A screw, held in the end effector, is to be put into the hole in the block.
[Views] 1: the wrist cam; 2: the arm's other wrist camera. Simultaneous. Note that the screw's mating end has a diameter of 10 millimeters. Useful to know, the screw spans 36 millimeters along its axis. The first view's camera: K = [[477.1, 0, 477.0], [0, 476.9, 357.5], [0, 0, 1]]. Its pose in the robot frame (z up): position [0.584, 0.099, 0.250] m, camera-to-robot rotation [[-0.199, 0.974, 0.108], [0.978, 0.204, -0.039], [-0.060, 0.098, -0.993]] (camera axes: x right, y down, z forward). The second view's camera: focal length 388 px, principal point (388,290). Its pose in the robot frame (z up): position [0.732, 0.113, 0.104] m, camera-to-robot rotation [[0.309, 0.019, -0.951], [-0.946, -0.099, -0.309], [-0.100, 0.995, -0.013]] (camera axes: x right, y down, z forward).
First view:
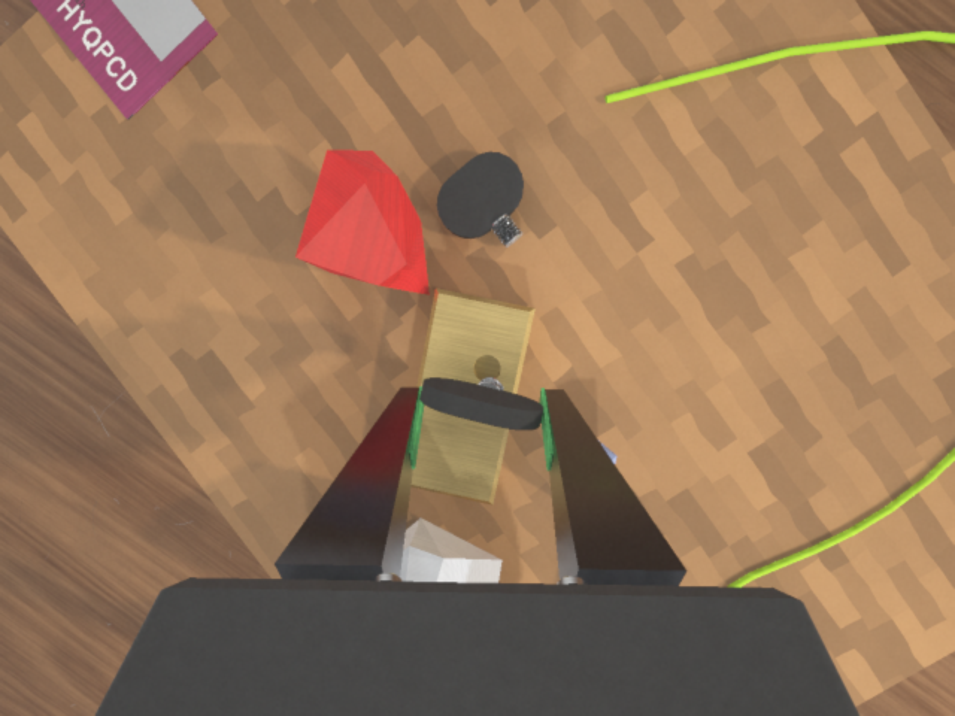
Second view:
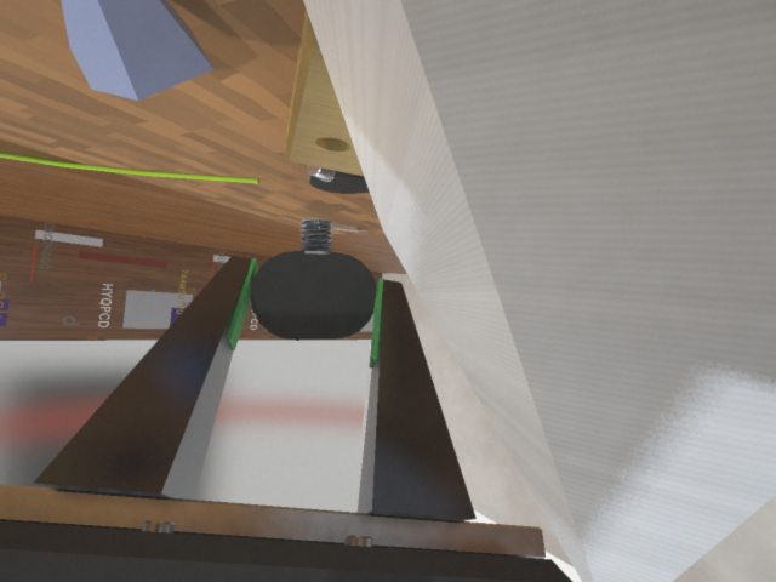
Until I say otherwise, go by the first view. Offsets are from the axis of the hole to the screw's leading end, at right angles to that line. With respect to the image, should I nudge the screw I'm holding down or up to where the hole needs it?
up

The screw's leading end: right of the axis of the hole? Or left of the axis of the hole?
Right

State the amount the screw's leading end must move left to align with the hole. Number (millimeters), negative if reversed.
2

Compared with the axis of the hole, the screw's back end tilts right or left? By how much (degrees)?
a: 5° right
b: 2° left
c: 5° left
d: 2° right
c

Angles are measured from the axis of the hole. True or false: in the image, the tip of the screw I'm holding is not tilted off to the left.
True

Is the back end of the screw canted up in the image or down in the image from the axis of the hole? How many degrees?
1° up
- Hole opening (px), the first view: (487,368)
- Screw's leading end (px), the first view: (490,391)
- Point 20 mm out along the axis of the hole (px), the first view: (484,375)
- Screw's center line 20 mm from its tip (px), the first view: (482,400)
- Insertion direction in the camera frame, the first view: [0.06, -0.10, 0.99]
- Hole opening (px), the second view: (333,144)
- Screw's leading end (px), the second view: (316,220)
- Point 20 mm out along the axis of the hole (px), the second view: (326,207)
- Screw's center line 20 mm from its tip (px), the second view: (316,286)
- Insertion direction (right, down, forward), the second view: [0.10, -0.99, 0.01]
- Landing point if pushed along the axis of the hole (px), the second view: (325,137)
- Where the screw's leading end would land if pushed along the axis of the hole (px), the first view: (492,380)
